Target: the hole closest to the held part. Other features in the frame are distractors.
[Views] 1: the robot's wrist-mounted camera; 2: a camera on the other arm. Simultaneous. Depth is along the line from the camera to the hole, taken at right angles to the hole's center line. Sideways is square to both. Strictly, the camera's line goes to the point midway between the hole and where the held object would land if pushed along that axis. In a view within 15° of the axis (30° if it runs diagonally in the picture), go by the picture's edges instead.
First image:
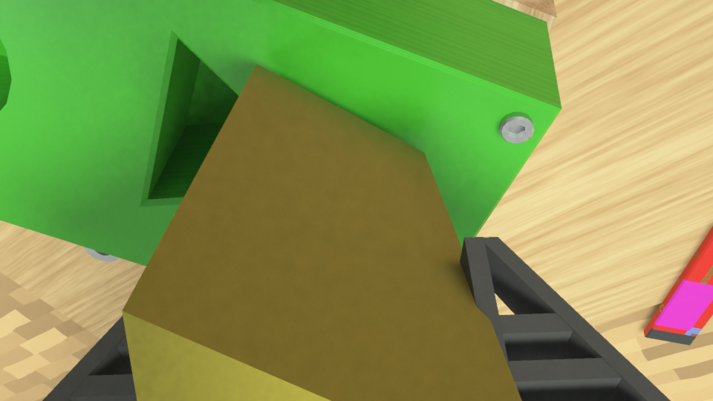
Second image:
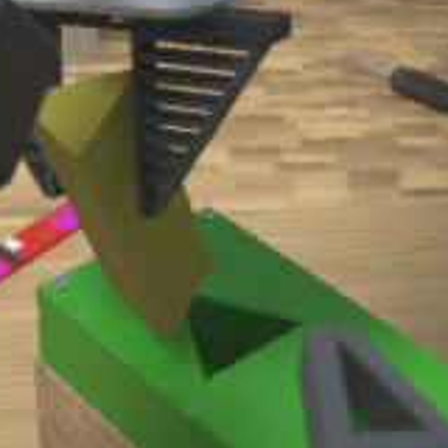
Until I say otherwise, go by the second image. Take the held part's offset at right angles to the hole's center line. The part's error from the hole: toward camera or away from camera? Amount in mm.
Away from camera, 3.9 mm.

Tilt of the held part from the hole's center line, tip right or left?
right

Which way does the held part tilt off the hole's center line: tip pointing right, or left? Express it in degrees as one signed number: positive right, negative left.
16

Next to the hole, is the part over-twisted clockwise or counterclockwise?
counterclockwise

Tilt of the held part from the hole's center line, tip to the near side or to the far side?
far side

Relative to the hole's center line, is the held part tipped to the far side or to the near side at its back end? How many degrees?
near side, 14 degrees

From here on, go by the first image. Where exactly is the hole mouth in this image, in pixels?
(218, 150)

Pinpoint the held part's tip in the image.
(317, 155)

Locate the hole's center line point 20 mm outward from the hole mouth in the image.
(186, 223)

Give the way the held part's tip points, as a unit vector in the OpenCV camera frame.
[-0.03, -0.37, 0.93]

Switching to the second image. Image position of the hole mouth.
(229, 328)

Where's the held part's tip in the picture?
(162, 298)

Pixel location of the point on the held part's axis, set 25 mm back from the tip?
(138, 245)

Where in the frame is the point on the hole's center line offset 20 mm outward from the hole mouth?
(234, 274)

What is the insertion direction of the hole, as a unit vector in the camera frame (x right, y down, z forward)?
[-0.02, 0.79, 0.61]

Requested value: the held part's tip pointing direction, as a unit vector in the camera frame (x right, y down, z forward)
[0.27, 0.61, 0.75]

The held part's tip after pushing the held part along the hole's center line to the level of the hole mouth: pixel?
(161, 314)

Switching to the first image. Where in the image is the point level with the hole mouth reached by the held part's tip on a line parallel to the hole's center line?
(322, 134)
